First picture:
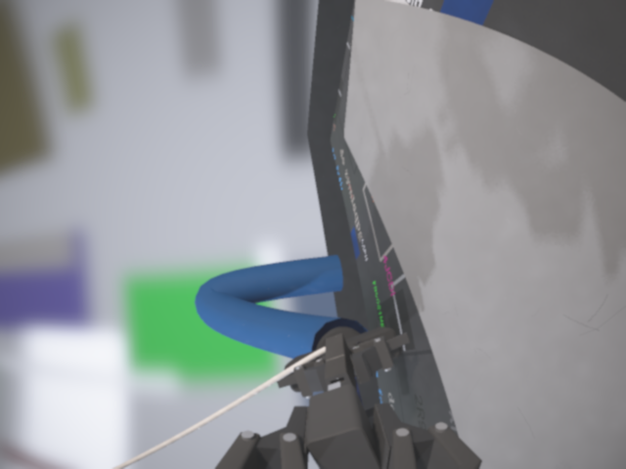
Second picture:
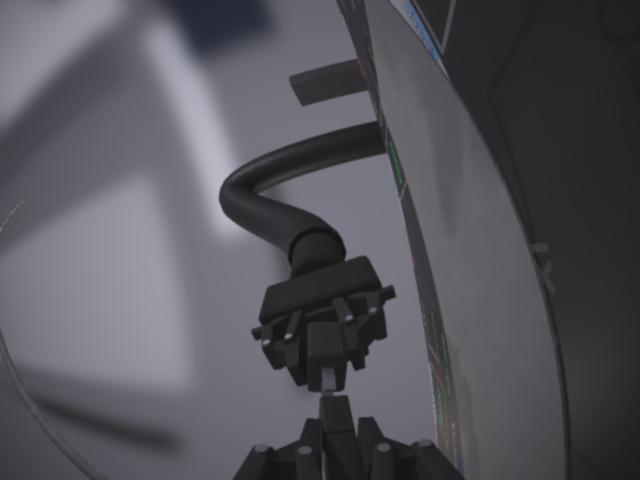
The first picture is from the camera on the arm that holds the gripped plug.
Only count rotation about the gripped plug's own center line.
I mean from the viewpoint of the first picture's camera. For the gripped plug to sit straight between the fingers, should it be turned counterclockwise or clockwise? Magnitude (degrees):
Clockwise, 21°

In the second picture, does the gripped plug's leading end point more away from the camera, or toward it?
Toward

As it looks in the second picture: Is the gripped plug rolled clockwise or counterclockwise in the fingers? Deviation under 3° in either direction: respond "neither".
Clockwise

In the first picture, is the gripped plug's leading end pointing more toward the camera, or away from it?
Away
